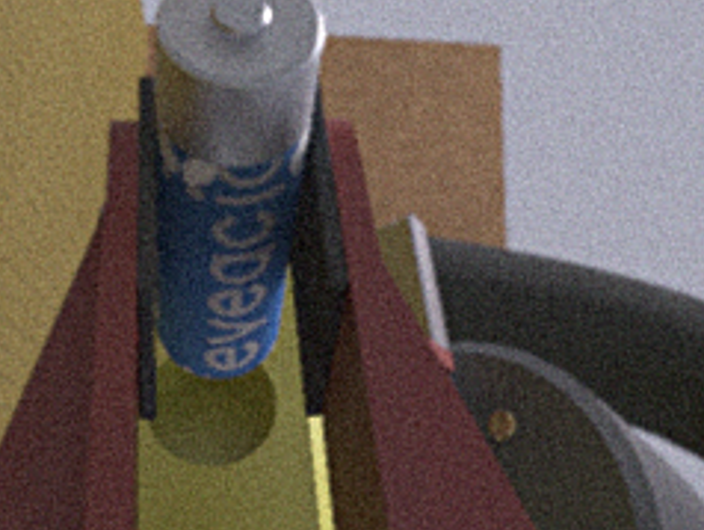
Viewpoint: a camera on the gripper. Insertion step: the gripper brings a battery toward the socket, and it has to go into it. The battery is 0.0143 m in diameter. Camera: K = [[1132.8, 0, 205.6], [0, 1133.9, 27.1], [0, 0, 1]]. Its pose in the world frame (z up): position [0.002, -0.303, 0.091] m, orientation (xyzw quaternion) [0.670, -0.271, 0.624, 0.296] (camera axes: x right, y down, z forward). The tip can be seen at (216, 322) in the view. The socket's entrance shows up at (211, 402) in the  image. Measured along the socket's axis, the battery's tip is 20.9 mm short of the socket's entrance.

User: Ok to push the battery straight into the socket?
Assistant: Yes. It's lined up and straight, so guide it straight in.
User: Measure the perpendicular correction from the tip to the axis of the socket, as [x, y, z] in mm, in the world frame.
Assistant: [0.7, 0.0, 0.0]
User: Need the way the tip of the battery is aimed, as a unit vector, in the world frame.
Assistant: [-0.03, -1.00, -0.02]
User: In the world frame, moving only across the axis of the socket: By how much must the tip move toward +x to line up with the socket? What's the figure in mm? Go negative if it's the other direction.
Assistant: +1
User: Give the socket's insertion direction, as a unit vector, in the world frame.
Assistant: [-0.04, -1.00, -0.02]
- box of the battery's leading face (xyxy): [156, 269, 278, 379]
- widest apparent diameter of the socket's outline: 132 px
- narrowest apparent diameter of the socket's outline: 123 px
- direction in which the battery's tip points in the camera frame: [-0.03, 0.69, 0.72]
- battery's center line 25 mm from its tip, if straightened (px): (226, 192)
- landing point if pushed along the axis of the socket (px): (210, 407)
